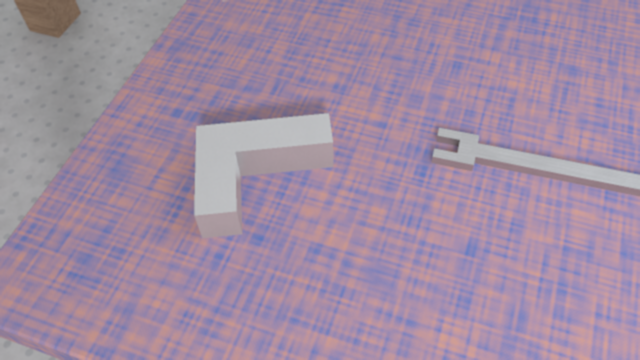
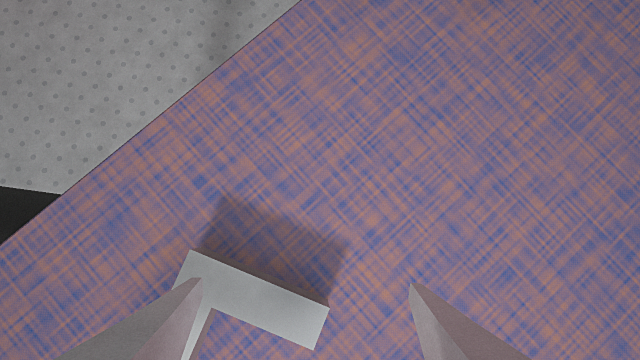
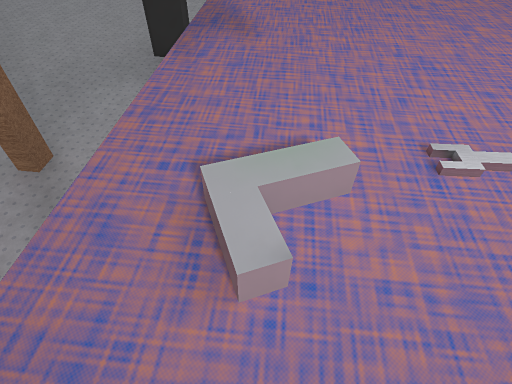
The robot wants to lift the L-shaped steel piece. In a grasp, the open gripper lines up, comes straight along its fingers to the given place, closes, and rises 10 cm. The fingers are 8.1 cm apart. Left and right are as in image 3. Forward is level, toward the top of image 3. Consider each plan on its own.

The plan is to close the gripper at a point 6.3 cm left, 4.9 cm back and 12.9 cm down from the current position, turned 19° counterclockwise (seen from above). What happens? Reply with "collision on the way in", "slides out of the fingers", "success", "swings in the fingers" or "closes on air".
slides out of the fingers

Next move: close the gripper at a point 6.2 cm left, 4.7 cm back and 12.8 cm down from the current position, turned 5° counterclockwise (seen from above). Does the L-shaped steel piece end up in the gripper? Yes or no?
No

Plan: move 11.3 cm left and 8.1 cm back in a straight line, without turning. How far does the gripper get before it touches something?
All the way

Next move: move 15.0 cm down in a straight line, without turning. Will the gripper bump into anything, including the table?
Yes.
